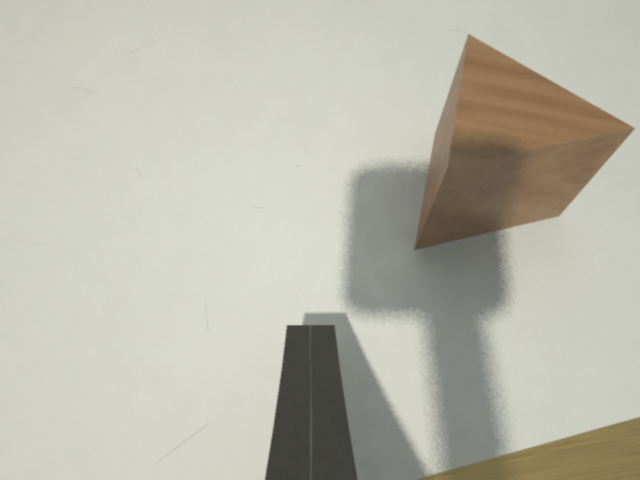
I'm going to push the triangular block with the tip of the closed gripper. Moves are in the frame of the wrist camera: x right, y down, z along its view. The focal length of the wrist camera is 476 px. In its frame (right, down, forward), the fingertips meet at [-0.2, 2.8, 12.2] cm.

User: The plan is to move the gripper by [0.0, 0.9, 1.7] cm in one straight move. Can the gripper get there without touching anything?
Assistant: No.

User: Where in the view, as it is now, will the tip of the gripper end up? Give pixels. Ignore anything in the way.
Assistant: [310, 368]
